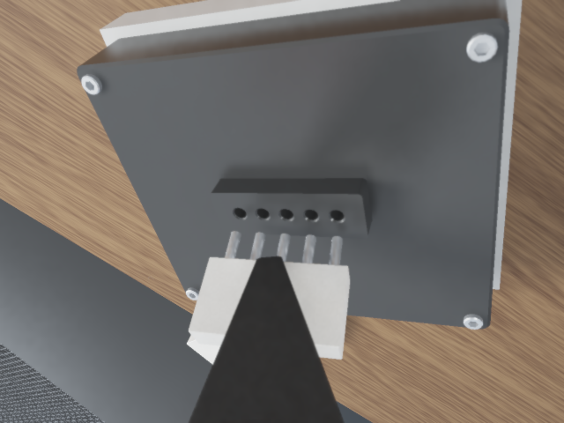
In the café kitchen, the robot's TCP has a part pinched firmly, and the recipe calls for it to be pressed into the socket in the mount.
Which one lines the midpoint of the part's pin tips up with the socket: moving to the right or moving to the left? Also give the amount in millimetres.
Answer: Left, 2.4 mm
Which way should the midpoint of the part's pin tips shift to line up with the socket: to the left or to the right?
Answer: Left
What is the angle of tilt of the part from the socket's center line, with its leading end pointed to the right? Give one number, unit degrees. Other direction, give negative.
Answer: -11
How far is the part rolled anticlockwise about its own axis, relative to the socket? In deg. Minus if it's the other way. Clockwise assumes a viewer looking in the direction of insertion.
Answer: -6
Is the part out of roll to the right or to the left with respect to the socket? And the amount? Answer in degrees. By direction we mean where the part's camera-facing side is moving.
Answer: Right, 6°
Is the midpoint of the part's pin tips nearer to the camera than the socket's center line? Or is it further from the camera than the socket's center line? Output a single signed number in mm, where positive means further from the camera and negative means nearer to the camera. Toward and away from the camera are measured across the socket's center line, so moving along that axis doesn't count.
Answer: 4.2
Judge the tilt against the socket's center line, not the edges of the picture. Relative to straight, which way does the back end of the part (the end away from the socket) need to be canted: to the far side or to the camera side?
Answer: Camera side
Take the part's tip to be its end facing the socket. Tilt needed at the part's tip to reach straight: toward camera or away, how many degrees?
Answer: Away, 11°
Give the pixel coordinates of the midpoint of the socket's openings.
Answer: (286,215)
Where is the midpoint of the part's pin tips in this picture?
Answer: (285,236)
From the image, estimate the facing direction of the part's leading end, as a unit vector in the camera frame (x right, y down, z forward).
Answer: [0.17, -0.81, 0.56]
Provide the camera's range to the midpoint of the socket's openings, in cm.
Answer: 14.9 cm
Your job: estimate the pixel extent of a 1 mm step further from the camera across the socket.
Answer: 2.3
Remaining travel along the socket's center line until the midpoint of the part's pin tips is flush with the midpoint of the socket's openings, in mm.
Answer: 4.3 mm
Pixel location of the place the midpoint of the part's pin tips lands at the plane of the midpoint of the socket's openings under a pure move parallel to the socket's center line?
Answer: (289,227)
